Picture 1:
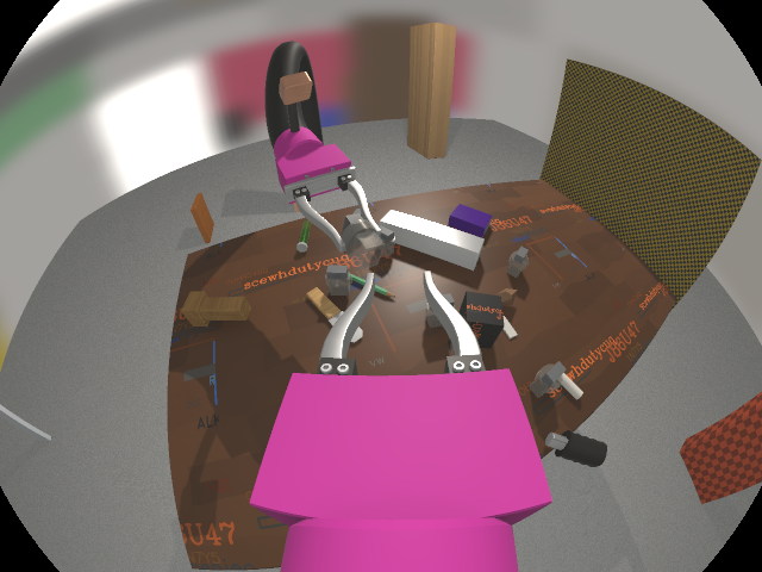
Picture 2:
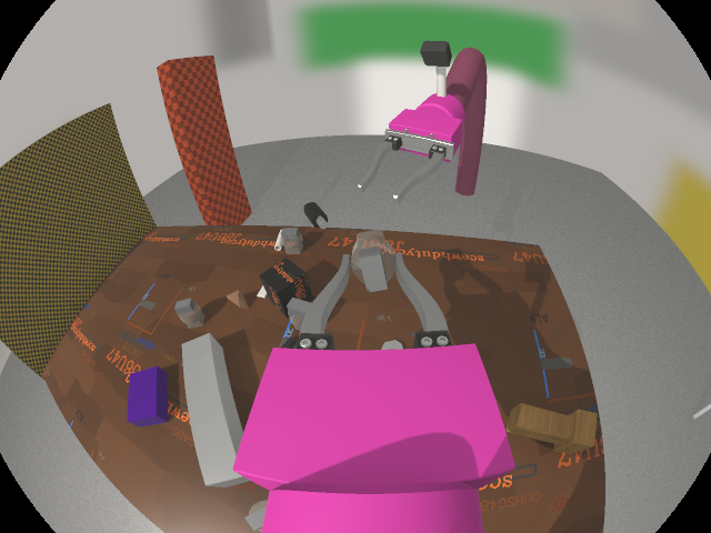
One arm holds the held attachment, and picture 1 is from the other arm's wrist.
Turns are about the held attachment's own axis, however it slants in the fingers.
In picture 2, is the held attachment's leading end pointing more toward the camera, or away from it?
Away
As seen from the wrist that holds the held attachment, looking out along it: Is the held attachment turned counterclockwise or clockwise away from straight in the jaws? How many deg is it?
Counterclockwise, 10.1 deg
